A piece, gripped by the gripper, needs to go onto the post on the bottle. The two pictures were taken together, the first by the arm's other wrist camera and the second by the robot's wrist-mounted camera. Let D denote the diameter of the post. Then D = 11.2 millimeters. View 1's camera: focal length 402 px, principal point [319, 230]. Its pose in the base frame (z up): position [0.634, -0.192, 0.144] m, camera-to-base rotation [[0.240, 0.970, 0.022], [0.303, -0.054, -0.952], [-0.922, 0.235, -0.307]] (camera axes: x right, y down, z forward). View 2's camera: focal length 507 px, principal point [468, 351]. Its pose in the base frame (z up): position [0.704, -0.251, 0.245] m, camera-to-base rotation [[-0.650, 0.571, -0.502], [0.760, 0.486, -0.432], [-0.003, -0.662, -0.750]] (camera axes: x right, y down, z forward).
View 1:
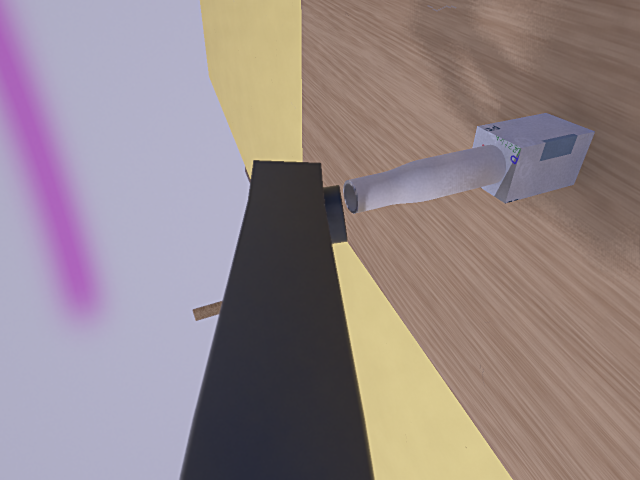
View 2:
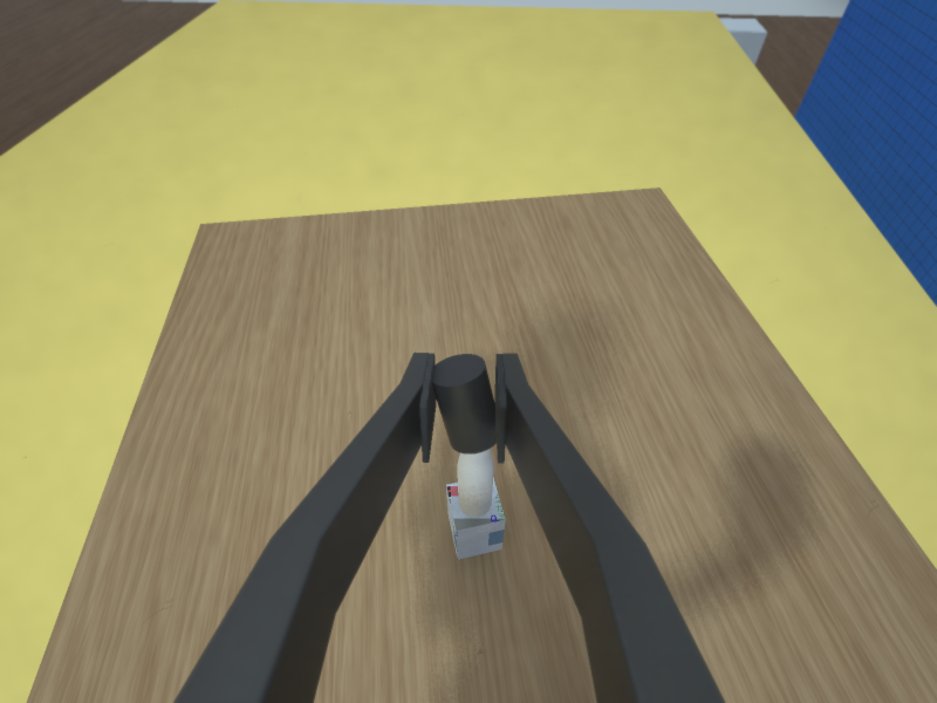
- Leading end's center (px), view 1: [343, 213]
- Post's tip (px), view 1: [350, 197]
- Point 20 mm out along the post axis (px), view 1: [292, 210]
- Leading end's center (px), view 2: [475, 436]
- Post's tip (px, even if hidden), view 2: [476, 429]
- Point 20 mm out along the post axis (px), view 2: [476, 396]
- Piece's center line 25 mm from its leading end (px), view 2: [459, 375]
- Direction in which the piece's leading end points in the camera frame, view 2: [0.21, 0.84, 0.50]
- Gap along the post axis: 5.0 mm
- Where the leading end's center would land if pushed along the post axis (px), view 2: [475, 444]
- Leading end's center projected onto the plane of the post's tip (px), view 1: [357, 209]
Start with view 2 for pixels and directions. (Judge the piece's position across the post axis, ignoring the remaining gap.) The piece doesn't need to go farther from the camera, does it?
Yes, it does.
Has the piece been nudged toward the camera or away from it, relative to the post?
Toward it
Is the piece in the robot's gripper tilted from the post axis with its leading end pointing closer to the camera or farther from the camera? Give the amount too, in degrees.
Closer, 18 degrees
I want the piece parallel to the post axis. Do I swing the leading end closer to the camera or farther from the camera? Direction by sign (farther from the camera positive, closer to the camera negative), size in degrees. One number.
18
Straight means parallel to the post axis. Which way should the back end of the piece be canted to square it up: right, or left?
It should be canted right.
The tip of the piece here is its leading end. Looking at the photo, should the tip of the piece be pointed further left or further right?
It should be pointed further left.
